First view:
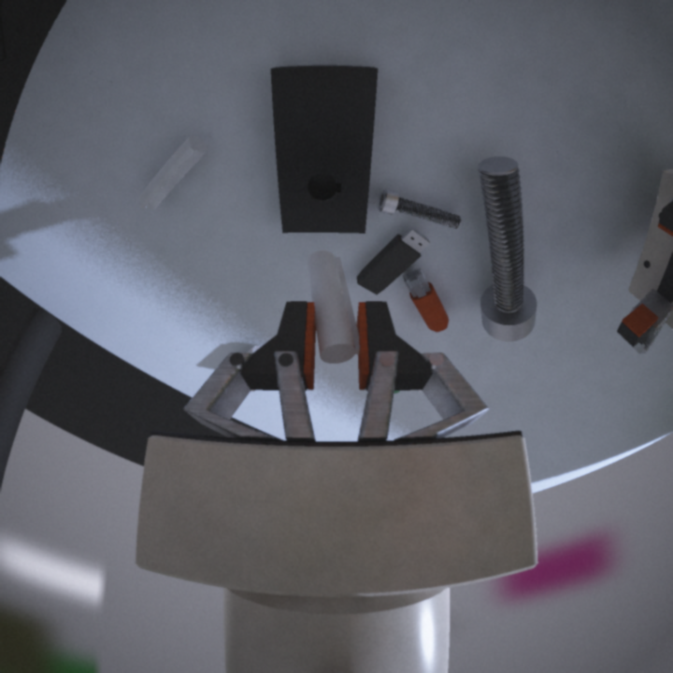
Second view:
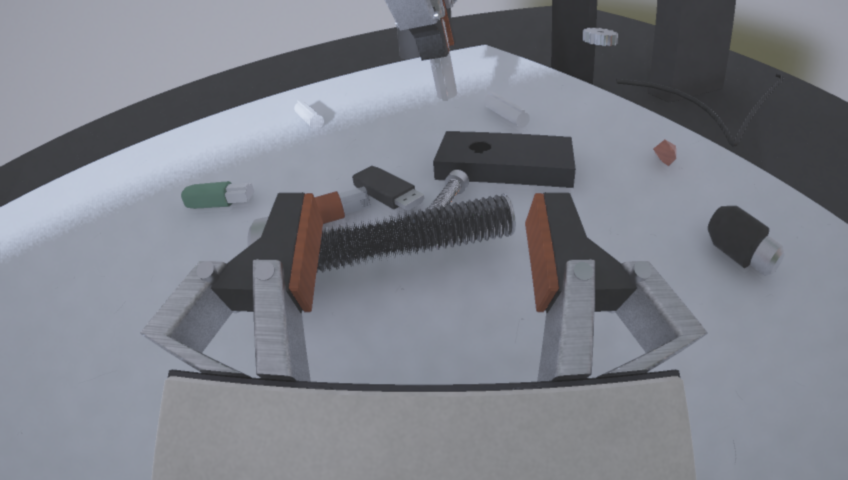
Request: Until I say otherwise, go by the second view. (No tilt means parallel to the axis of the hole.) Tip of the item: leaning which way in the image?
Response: Right

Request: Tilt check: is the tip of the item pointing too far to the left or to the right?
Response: right

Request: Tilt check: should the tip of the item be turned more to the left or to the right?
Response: left

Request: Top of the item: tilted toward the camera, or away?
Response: Toward

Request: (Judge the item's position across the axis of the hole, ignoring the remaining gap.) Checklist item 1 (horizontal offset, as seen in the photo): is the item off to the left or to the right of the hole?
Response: Left

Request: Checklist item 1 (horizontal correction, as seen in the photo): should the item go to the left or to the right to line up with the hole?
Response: Right

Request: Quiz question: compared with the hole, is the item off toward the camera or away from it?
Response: Away from it
